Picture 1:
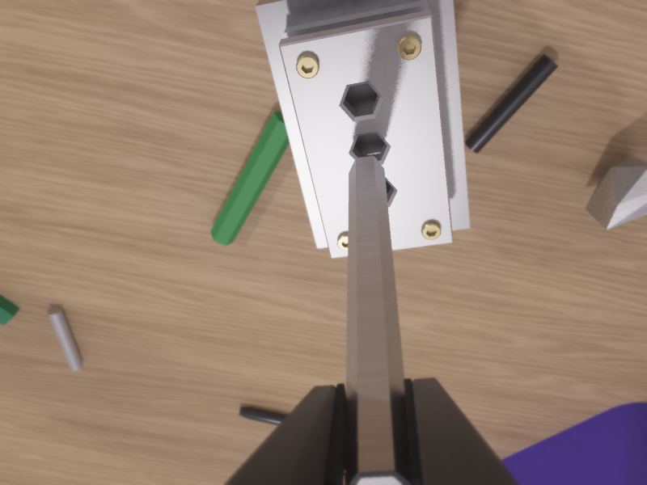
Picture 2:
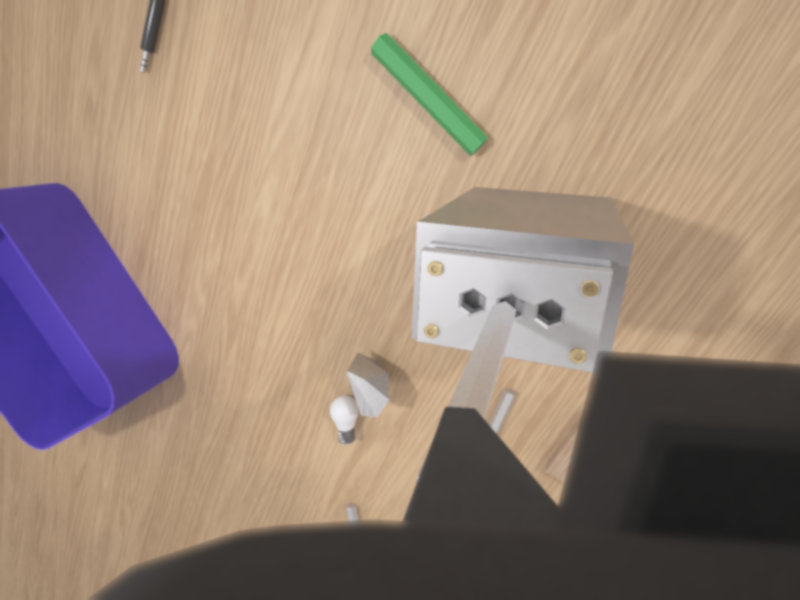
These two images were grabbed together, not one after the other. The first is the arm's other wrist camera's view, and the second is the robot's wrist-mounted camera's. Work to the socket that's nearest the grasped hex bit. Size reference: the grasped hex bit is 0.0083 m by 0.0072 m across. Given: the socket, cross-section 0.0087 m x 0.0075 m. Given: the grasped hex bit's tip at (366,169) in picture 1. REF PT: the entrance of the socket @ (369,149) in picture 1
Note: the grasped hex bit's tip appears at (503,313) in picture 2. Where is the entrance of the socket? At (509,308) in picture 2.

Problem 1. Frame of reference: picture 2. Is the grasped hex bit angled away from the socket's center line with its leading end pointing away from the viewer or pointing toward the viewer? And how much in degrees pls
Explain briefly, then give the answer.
If it were straight, the grasped hex bit would be seen about 22° from end-on
It's seen about 23° from end-on
Its rear end leans 23 - 22 = 1° away from the viewer, so its leading end points toward the viewer
Answer: toward, 1 deg
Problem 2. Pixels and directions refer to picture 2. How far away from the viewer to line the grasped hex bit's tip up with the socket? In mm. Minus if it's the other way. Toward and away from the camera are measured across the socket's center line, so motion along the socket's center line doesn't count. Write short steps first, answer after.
Picture 2: leading end at (503,313), socket at (509,308)
Picture 1: leading end at (366,169), socket at (369,149)
Let g be the gap along the axis, d the offset away from picture 2's camera, and s the offset to the right in picture 2
s ≈ -1.3 mm
In picture 2 it looks 2.1 mm out along the axis: 0.36 g + 0.93 d + 0.01 s = 2.1
In picture 1 it looks 4.5 mm out along the axis: 0.43 g + 0.06 d - 0.9 s = 4.5
Solving: g = 7.9 mm, d = -0.8 mm
Answer: 0.8
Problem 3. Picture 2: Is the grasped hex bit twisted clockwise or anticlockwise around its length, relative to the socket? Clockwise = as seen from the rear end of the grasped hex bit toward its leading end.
clockwise
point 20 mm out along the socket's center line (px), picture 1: (370,190)
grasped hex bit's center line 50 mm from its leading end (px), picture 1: (372,314)
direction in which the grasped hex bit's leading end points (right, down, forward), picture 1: [0.04, -0.57, 0.82]
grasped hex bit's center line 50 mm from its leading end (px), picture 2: (472,396)
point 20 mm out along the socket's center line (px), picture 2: (501,331)
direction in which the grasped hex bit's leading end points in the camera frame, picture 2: [0.32, -0.34, 0.88]
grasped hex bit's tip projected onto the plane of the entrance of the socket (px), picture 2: (506,304)
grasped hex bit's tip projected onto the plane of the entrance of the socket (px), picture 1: (366,154)
